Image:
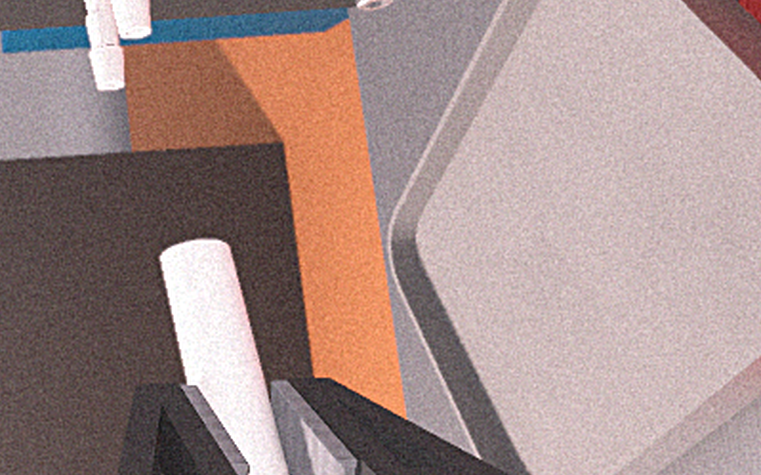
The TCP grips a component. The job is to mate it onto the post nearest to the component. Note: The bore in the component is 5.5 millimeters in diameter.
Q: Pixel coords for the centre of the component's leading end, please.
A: (194, 250)
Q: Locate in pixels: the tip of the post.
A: (135, 32)
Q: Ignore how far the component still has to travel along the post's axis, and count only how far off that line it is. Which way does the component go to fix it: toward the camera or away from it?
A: Toward the camera, 4.2 mm.
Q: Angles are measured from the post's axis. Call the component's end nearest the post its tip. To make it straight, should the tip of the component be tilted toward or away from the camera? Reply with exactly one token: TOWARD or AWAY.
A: TOWARD
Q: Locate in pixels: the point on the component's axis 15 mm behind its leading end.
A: (223, 373)
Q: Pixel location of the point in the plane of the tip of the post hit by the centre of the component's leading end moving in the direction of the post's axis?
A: (161, 40)
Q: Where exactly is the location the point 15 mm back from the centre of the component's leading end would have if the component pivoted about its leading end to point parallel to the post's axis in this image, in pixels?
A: (214, 377)
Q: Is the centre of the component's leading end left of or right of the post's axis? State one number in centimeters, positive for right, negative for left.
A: 0.32
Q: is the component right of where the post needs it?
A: yes
